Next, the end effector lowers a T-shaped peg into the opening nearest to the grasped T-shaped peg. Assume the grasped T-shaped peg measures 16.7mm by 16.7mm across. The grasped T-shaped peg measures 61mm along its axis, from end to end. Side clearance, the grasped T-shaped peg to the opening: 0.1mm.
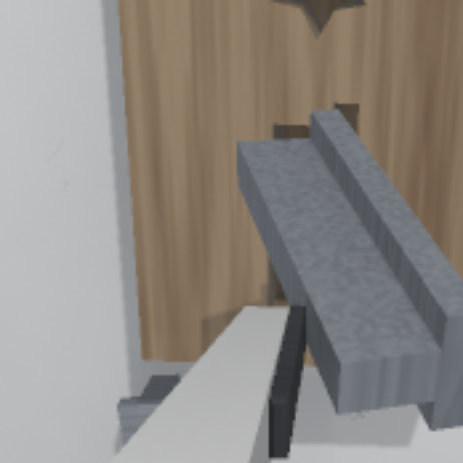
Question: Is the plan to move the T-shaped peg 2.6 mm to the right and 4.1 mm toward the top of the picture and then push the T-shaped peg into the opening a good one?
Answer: No. That move goes the wrong way. Tilt the T-shaped peg's rear end 17° to the left and 13° toward the top of the picture, pivoting on its tip. Shift the T-shaped peg 2.6 mm to the right and 4.1 mm toward the bottom of the picture. Then slide it straight in.
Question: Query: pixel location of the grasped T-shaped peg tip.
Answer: x=287, y=160
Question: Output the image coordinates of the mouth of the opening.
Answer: x=315, y=145
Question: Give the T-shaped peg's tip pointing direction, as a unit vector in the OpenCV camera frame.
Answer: [-0.31, -0.57, 0.76]
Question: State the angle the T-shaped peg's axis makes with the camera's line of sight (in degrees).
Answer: 27
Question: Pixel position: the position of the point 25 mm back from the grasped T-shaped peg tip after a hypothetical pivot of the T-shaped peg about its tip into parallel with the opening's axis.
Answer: x=272, y=197
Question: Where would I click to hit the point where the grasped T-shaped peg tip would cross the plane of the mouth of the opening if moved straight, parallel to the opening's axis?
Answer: x=301, y=124
